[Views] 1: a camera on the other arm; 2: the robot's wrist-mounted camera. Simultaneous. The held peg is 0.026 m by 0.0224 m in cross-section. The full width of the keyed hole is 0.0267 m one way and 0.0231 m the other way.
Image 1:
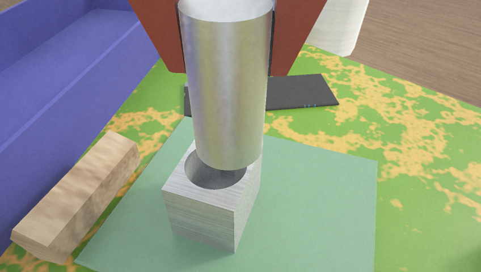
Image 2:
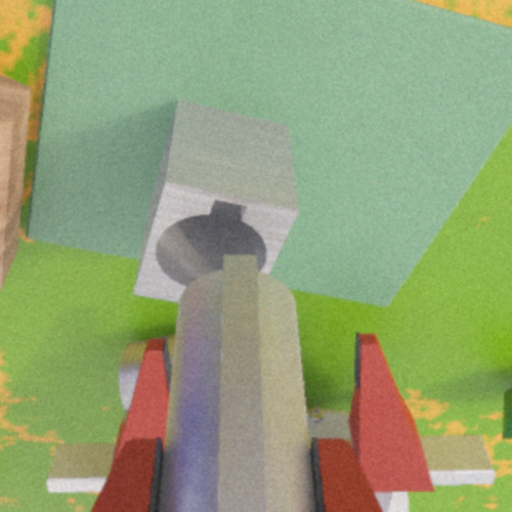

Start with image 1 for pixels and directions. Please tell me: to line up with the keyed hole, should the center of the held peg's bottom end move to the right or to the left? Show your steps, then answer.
Tip at (229, 145), keyed hole at (215, 164)
Gap along the axis ≈ 11.8 mm
Pushed straight in, it lands at (229, 168)
Its miss has a component of 13.7 px to the right
Scale that way ≈ 2.74 px/mm
Offset = 13.7 / 2.74 = 5.0 mm
Final answer: Left
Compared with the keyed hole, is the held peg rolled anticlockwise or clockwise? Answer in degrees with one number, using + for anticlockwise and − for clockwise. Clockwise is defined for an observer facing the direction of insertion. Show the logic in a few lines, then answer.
Across its tip, its midline runs from (196, 143) to (262, 147)
Matched to the keyed hole, that would run from (199, 137) to (260, 153)
So it's rolled about 14° anticlockwise
Final answer: 14
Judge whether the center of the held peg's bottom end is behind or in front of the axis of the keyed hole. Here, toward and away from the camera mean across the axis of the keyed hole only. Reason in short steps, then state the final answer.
Image 1: tip at (229, 145), keyed hole at (215, 164)
Image 2: tip at (236, 308), keyed hole at (211, 254)
Let g be the gap along the axis, d the offset away from image 1's camera, and s the offset to the right in image 1
s ≈ 5.0 mm
In image 1 it looks 6.1 mm out along the axis: 0.67 g + 0.74 d - 0.02 s = 6.1
In image 2 it looks 9.7 mm out along the axis: 0.74 g - 0.66 d - 0.13 s = 9.7
Solving: g = 11.9 mm, d = -2.4 mm
Final answer: In front
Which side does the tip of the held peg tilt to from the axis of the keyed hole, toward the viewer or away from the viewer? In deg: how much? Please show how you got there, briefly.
If it were straight, the held peg would be seen about 46° from end-on
It's seen about 46° from end-on
Its rear end leans 46 - 46 = 0°
Final answer: 0°
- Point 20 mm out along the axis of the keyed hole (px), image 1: (212, 122)
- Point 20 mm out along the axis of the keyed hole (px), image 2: (207, 340)
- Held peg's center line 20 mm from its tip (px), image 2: (236, 411)
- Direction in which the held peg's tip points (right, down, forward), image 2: [0.00, -0.56, 0.83]
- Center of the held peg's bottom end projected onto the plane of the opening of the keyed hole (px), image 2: (236, 260)
